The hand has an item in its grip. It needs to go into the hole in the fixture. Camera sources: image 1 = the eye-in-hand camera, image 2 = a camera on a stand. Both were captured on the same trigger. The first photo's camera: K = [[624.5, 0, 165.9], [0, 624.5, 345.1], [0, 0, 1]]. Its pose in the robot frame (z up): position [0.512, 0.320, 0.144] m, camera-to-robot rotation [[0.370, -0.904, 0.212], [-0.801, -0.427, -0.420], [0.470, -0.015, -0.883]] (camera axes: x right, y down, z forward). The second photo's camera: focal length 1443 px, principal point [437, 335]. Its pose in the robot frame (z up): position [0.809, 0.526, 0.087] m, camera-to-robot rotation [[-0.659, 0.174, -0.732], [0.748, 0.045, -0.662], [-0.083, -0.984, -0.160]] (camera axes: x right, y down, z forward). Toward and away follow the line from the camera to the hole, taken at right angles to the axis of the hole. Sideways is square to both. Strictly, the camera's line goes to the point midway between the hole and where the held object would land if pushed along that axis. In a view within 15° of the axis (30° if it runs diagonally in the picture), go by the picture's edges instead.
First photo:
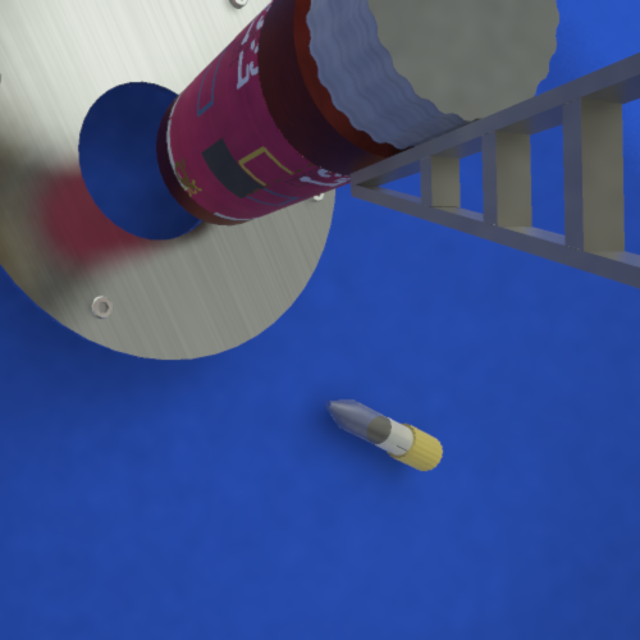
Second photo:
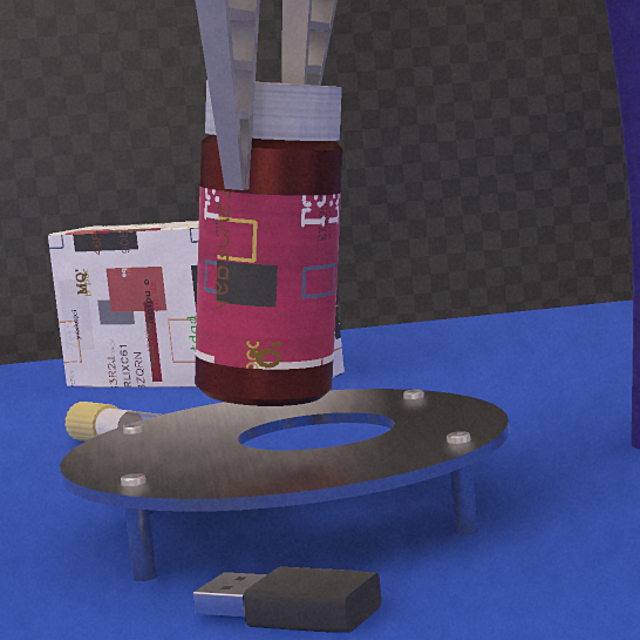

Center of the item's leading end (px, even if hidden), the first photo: [219, 157]
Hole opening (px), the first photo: [152, 161]
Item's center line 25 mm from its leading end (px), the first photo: [273, 121]
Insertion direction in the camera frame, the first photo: [-0.47, 0.01, 0.88]
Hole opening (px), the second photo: [316, 430]
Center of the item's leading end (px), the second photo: [263, 392]
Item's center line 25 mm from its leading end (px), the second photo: [267, 288]
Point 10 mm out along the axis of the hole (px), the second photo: [312, 389]
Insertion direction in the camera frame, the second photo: [0.08, 0.98, 0.16]
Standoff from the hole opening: 0.95 cm
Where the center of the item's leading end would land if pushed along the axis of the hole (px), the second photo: [267, 431]
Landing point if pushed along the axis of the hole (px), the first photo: [198, 167]
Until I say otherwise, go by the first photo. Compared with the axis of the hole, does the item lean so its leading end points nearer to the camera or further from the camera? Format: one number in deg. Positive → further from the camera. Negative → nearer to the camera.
7
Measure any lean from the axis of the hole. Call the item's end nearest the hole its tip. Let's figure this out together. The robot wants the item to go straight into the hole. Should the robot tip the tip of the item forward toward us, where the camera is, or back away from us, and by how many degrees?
Forward toward us, 7 degrees.
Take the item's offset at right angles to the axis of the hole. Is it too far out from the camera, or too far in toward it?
Too far out from the camera, 10.6 mm.
